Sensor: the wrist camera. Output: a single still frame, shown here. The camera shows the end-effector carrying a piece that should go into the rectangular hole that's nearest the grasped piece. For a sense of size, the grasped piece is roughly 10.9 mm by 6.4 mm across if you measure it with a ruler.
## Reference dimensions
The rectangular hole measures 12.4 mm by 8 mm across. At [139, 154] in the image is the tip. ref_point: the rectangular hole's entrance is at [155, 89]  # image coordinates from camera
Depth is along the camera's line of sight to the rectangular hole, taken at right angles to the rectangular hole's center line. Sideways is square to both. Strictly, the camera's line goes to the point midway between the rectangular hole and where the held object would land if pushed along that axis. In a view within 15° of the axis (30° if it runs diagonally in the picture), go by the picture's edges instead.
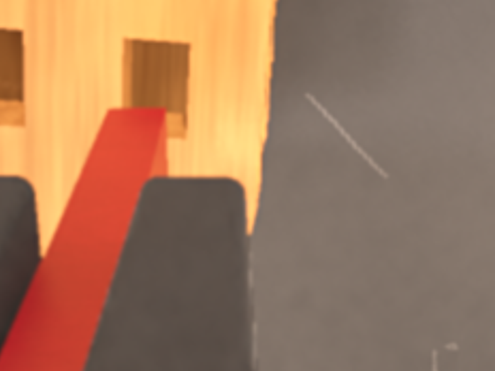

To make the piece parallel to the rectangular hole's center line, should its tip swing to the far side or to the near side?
near side

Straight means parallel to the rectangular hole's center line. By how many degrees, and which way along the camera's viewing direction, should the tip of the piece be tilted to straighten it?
9° toward the camera

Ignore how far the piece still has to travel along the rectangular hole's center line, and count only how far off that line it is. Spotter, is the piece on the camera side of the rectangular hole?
No

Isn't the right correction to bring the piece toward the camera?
Yes

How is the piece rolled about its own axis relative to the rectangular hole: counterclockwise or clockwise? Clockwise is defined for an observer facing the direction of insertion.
counterclockwise

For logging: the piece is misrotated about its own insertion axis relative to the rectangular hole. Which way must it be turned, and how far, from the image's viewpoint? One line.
clockwise 4 degrees

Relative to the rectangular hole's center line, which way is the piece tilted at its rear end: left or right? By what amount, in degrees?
right, 1°
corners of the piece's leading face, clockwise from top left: [108, 108], [166, 107], [169, 199], [112, 201]
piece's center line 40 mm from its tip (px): [96, 303]
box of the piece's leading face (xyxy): [108, 107, 169, 201]
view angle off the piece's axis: 18°
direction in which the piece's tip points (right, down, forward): [-0.09, -0.25, 0.96]
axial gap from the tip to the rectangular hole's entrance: 9.4 mm
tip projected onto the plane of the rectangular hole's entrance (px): [150, 121]
